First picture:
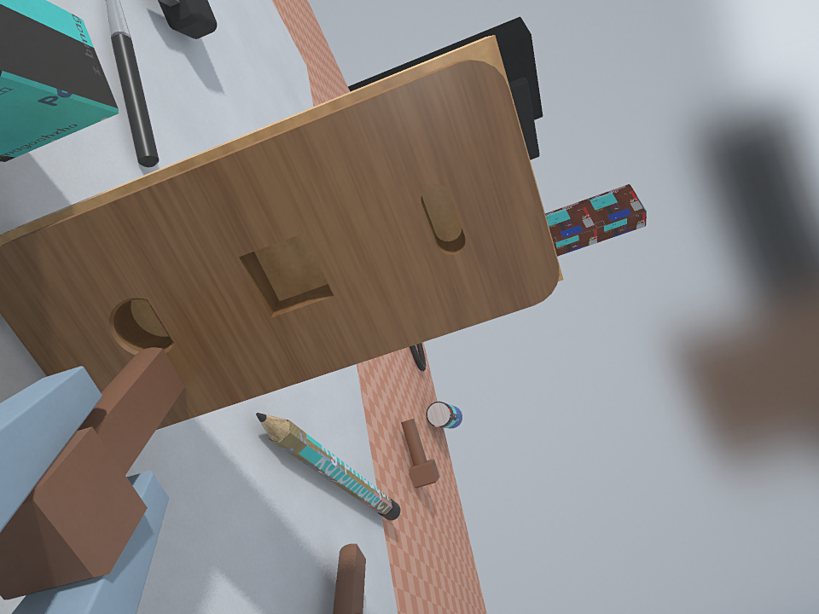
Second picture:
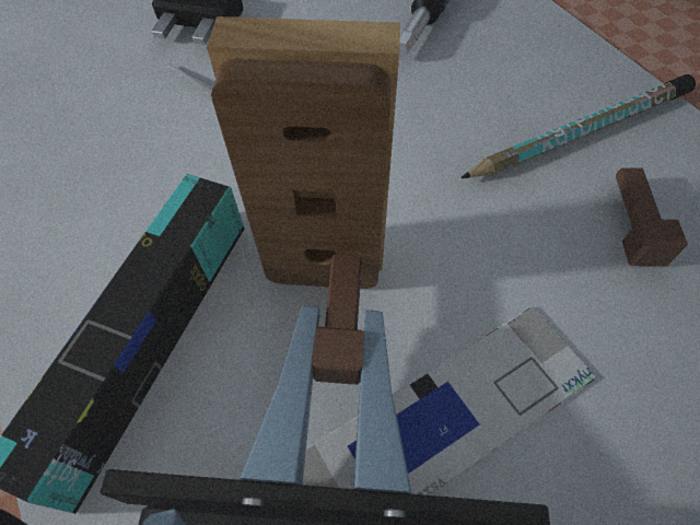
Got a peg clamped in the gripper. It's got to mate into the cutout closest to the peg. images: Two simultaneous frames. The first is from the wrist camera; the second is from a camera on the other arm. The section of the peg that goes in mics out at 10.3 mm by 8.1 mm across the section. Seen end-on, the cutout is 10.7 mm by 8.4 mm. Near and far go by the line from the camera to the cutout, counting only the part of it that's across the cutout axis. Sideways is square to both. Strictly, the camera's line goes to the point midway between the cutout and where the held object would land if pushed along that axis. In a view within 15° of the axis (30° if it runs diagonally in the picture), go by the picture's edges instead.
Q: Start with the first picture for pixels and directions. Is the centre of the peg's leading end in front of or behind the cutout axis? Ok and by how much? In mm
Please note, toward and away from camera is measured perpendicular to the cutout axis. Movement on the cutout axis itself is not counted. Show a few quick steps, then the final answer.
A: The first picture: leading end at (159, 372), cutout at (143, 328)
The second picture: leading end at (346, 260), cutout at (320, 255)
Let g be the gap along the axis, d the offset away from the first picture's camera, and s the offset to the right in the first picture
s ≈ 7.1 mm
In the first picture it looks 4.2 mm out along the axis: 0.59 g + 0.81 d - 0.04 s = 4.2
In the second picture it looks 0.5 mm out along the axis: 0.85 g + 0.44 d - 0.29 s = 0.5
Solving: g = 0.2 mm, d = 5.4 mm
Answer: 5.4 mm behind
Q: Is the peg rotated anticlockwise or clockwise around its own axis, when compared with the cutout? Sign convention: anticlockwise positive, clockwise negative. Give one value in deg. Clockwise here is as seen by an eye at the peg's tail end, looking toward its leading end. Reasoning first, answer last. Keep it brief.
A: Across its leading end, its midline runs from (145, 348) to (173, 395)
Matched to the cutout, that would run from (144, 349) to (173, 394)
So it's rolled about 2° clockwise
Answer: -2
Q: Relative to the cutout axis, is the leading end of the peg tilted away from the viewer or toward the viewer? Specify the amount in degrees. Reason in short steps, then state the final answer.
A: If it were straight, the peg would be seen about 38° from end-on
It's seen about 38° from end-on
Its tail end leans 38 - 38 = 0°
Answer: 0 deg
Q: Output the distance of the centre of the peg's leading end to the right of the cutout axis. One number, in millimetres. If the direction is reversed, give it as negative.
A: +7.1
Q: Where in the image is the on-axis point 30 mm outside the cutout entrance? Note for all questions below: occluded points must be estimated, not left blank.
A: (42, 433)
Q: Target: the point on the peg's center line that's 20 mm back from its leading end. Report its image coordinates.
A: (105, 441)
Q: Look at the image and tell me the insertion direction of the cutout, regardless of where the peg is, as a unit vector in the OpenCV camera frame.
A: [0.00, -0.41, 0.91]
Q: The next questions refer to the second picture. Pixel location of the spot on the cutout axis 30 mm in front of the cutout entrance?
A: (311, 338)
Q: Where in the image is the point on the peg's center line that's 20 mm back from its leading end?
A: (342, 313)
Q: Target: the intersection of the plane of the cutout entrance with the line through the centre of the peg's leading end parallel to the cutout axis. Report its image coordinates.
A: (346, 260)
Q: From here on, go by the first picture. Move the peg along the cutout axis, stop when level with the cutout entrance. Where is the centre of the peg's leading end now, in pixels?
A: (159, 372)
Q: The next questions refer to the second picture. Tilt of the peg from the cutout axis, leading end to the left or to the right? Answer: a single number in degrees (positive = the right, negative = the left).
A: 0
